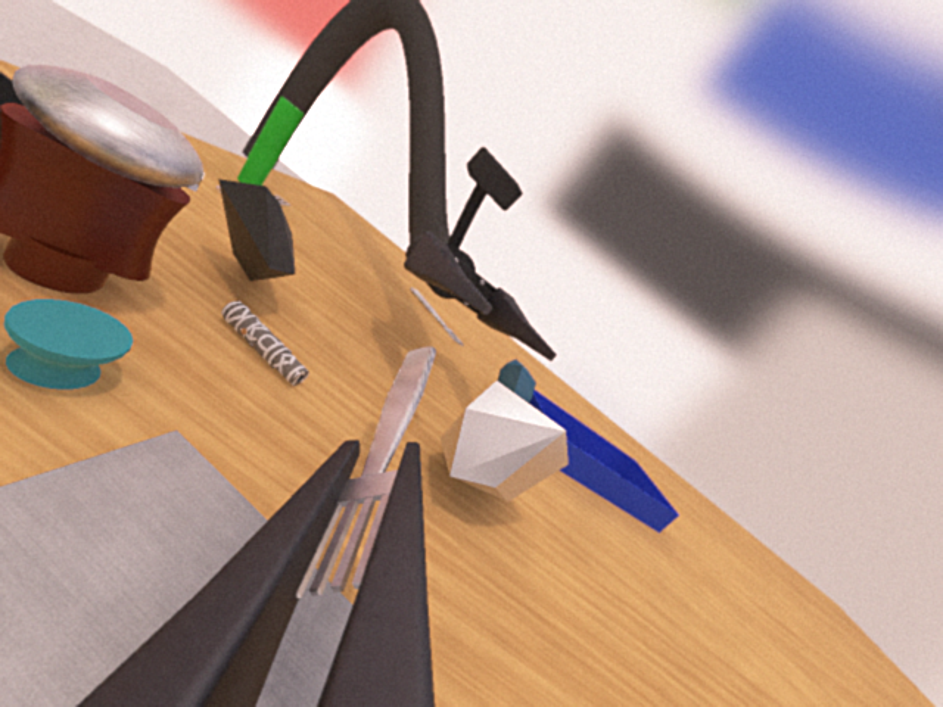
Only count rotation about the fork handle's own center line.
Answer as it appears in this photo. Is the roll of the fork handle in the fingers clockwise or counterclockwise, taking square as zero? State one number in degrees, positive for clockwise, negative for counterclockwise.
-17

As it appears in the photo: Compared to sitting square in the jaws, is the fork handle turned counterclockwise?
yes
